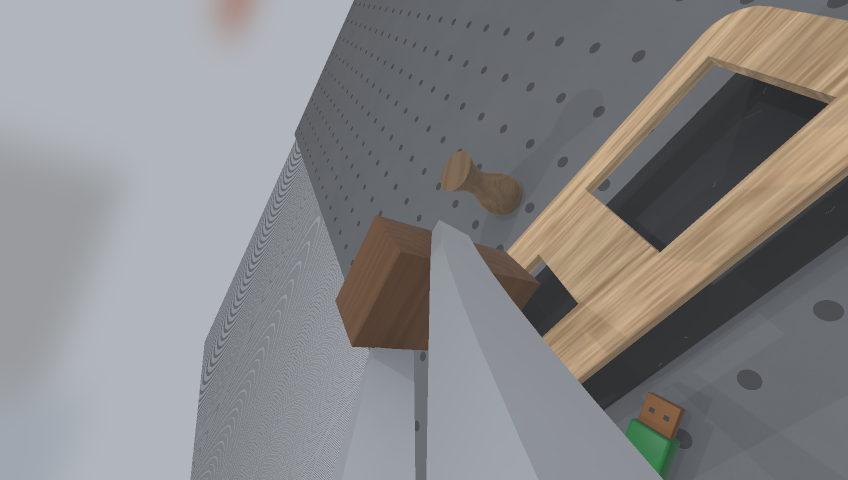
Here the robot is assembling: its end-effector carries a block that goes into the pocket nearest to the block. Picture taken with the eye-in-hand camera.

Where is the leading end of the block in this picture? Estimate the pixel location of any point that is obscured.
(499, 301)

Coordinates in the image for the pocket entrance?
(523, 310)

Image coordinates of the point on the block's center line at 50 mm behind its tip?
(399, 285)

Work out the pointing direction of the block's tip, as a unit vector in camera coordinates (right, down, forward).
[0.80, 0.21, 0.57]

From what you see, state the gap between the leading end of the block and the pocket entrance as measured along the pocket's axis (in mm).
16 mm

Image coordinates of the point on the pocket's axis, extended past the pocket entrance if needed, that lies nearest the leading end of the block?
(498, 304)

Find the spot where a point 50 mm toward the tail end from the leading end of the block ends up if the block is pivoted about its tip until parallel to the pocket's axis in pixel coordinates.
(402, 275)

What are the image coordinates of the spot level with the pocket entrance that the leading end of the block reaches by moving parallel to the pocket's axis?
(524, 308)

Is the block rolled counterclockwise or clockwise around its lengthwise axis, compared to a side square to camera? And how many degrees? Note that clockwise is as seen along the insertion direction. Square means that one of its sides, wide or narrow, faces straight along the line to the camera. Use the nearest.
clockwise, 32°

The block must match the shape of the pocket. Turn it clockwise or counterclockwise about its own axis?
clockwise

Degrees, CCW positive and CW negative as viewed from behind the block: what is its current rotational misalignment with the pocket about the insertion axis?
9°

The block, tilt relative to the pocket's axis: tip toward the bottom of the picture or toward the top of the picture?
up

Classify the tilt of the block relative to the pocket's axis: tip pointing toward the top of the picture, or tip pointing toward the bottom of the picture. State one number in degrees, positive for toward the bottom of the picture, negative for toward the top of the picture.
-4

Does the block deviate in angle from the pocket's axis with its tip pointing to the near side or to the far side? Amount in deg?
near side, 1°

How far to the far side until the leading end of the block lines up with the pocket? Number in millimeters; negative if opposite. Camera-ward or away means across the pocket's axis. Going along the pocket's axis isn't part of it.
0
